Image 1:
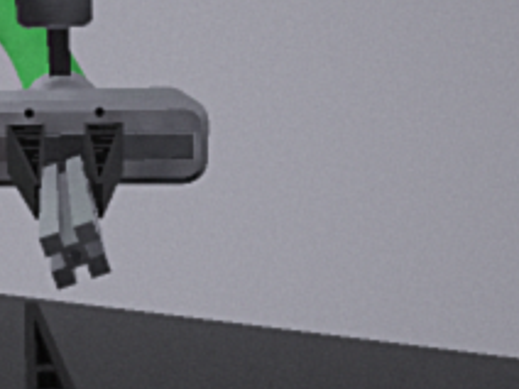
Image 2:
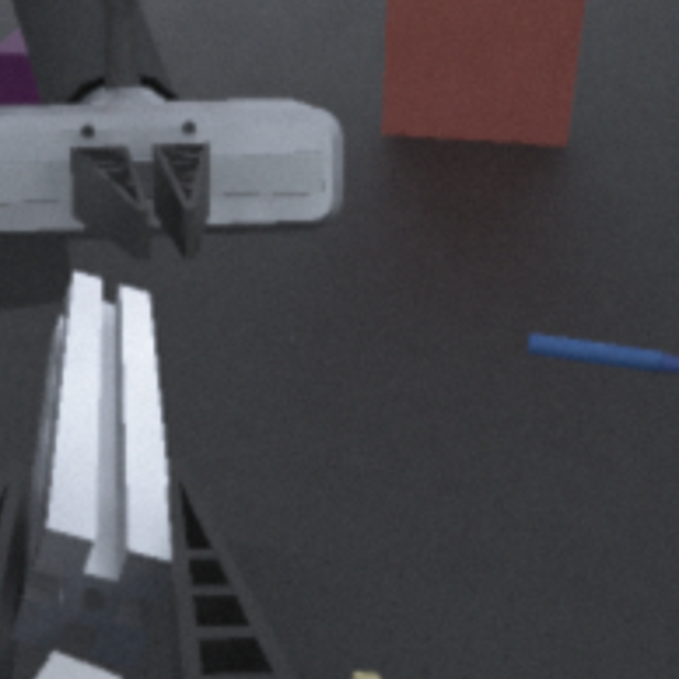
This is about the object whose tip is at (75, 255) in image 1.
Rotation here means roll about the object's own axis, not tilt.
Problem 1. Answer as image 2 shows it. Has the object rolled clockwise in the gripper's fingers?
Yes

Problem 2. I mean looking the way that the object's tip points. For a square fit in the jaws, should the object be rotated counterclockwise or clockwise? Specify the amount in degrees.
Counterclockwise, 19 degrees

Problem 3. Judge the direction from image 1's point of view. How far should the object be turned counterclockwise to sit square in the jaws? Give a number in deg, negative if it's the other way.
-19

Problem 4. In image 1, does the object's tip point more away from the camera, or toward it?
Toward

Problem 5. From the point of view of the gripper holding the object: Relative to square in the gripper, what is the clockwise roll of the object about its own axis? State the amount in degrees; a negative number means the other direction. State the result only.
+19
